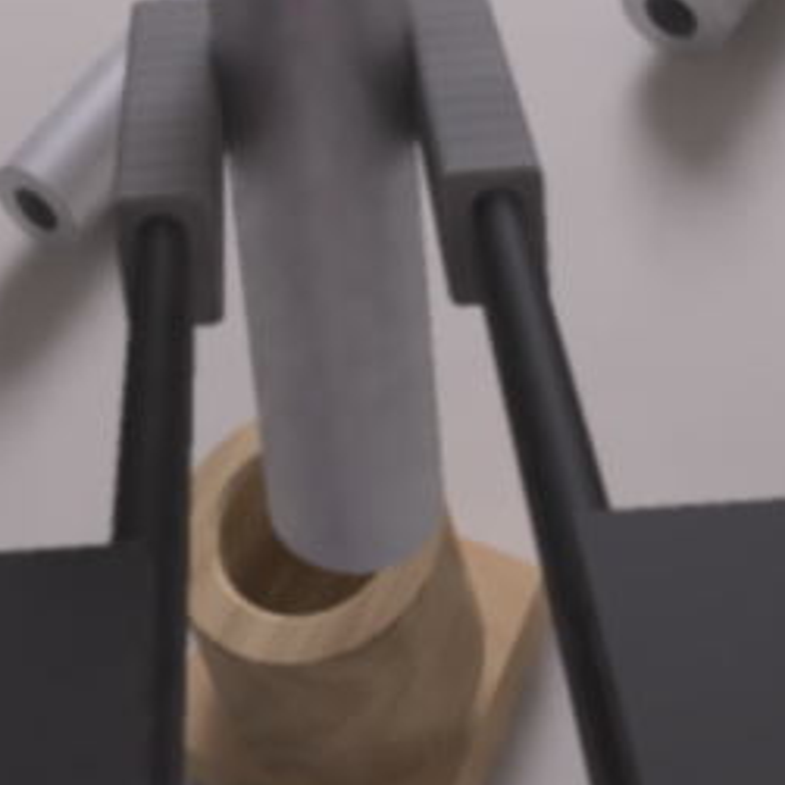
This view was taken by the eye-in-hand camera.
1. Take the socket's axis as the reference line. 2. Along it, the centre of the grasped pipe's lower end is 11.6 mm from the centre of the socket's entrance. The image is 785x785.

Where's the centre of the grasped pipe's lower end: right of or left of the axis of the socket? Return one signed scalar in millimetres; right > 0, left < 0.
6.3
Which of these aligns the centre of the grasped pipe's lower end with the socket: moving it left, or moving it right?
left
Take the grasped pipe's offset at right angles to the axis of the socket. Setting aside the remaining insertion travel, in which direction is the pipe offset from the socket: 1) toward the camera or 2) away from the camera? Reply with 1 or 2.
1
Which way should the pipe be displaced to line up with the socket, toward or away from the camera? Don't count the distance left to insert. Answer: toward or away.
away
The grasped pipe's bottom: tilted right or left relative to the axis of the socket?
left
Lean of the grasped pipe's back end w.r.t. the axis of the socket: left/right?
right
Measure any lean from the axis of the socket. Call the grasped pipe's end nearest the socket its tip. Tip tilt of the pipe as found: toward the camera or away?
As found, the tip is tilted 4° toward the camera.
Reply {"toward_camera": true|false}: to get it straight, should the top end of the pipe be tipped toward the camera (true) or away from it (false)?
{"toward_camera": true}
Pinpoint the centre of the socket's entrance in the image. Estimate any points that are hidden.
(303, 522)
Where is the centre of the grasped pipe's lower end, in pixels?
(355, 496)
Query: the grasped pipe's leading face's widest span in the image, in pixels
176 px
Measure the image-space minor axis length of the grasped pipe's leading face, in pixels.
145 px
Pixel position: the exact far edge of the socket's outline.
(279, 448)
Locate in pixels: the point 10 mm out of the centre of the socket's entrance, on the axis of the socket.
(281, 461)
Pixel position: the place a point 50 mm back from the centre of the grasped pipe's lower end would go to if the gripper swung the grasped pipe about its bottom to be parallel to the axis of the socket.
(231, 137)
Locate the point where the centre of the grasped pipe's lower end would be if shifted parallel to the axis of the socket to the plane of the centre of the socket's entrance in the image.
(380, 568)
